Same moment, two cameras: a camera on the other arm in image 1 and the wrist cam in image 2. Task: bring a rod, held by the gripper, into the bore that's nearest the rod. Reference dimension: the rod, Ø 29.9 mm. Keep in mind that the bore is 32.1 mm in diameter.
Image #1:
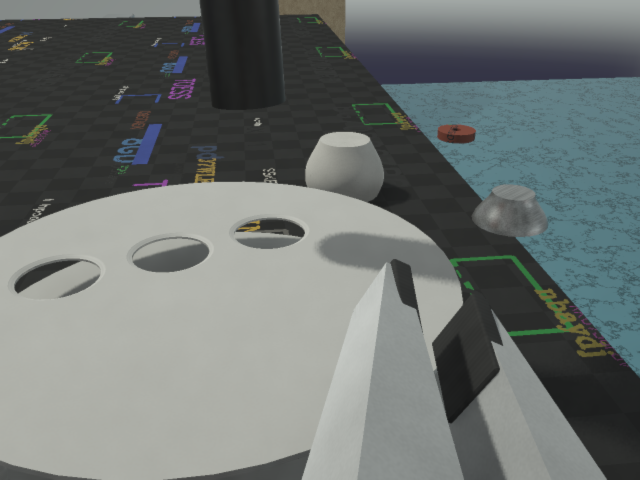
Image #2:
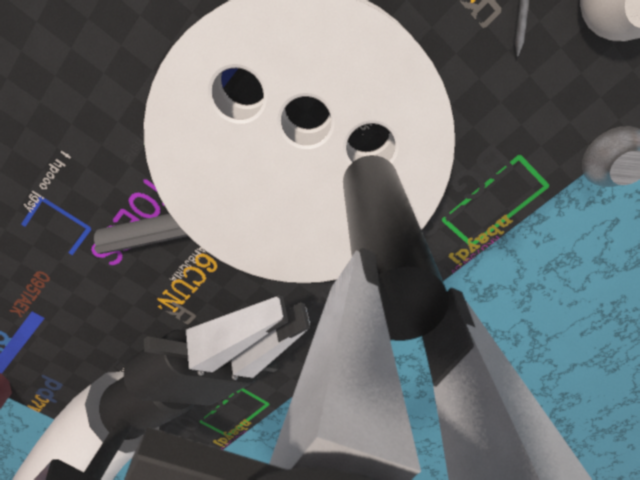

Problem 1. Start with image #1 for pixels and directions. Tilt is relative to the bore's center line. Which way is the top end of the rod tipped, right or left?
It's tipped left.
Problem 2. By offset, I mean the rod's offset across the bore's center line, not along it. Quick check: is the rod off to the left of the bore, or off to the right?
It's off to the left.
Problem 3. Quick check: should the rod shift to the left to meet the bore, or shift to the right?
It should shift to the right.
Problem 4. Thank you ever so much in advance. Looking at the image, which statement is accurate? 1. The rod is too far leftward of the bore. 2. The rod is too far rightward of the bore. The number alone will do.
1
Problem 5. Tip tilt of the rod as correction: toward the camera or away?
As correction, the tip should be tilted 3.8° away from the camera.
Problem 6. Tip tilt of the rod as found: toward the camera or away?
As found, the tip is tilted 3.8° toward the camera.
